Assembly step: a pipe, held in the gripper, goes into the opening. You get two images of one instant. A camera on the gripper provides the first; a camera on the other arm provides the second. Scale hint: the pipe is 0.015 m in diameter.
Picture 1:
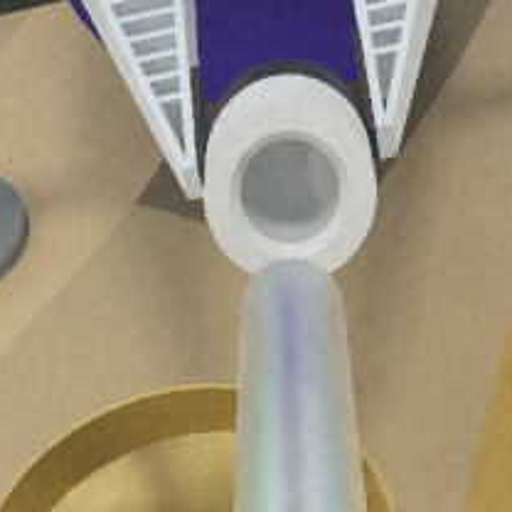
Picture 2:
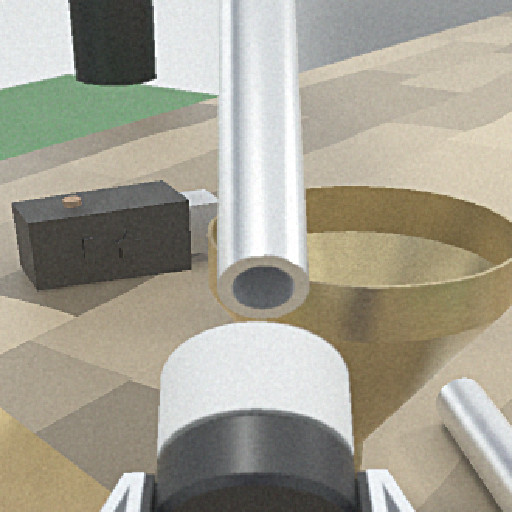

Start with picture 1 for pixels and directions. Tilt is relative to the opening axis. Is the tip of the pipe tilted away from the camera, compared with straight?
Yes

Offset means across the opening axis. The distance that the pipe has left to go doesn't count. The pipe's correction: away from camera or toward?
Toward the camera.
